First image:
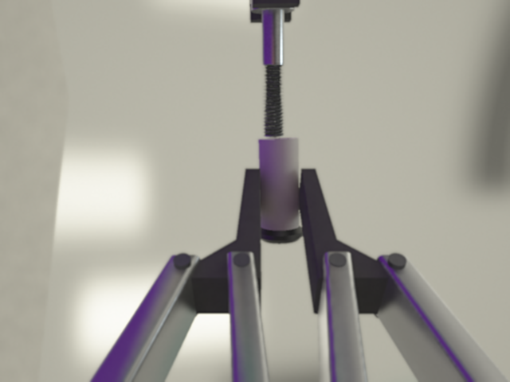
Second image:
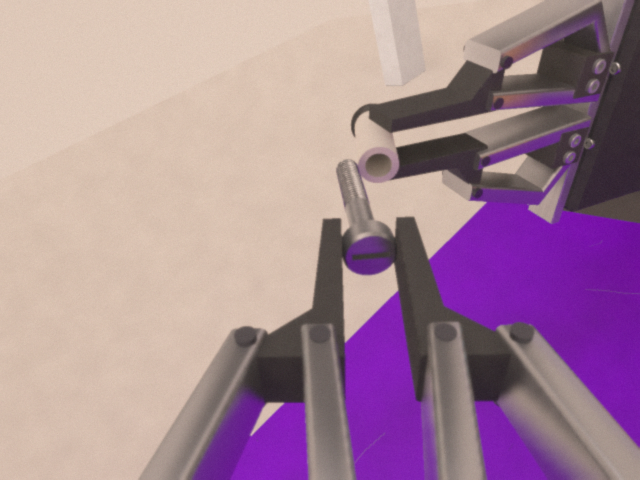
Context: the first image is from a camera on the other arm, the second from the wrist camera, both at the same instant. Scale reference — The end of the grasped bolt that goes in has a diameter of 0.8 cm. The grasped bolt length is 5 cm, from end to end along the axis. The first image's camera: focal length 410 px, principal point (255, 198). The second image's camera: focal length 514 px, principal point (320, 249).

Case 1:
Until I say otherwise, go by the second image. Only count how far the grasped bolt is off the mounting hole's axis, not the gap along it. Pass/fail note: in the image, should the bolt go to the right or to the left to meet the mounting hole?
To the right

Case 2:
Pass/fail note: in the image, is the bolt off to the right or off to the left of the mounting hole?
Off to the left

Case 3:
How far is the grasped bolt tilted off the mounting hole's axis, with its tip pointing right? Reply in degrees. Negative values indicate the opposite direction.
-6

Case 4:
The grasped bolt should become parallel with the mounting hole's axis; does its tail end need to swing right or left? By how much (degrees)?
Left, 6°
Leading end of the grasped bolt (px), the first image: (273, 136)
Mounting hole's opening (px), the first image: (278, 138)
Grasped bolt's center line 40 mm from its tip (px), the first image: (272, 21)
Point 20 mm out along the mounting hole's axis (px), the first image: (277, 79)
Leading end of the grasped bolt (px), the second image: (346, 168)
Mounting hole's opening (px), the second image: (378, 165)
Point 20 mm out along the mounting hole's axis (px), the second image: (383, 195)
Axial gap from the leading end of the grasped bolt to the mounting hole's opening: 1 mm
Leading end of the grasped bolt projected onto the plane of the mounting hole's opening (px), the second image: (346, 167)
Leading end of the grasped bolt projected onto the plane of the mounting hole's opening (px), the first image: (273, 137)

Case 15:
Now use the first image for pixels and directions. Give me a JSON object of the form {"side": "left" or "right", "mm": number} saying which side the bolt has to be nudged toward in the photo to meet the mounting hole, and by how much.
{"side": "right", "mm": 2}

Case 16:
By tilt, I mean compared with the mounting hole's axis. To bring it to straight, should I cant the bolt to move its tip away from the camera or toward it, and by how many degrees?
Tip toward the camera, 6°

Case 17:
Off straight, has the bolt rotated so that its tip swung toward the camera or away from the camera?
Away from the camera
